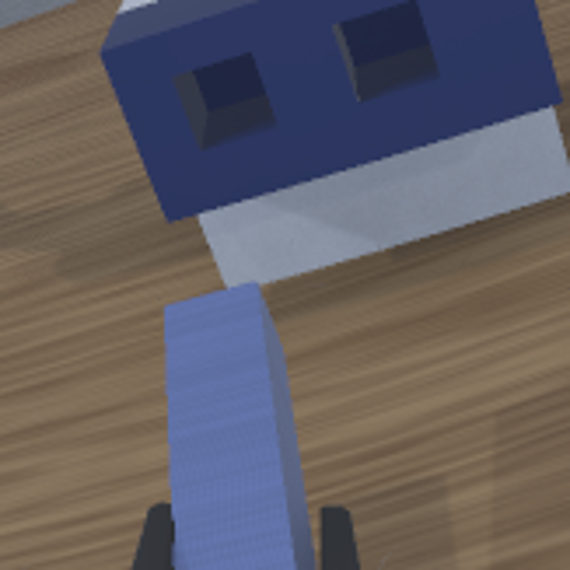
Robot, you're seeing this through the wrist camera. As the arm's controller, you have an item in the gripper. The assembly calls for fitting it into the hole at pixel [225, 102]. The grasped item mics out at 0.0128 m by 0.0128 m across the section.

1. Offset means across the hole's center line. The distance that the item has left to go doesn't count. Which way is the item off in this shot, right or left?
It's off to the right.
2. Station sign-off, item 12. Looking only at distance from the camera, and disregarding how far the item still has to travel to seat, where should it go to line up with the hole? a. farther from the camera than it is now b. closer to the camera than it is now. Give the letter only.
b
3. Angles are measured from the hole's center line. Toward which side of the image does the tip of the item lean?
Left
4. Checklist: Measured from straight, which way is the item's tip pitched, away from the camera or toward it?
The tip is pitched 8° toward the camera.
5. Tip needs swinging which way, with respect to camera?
Away from the camera.
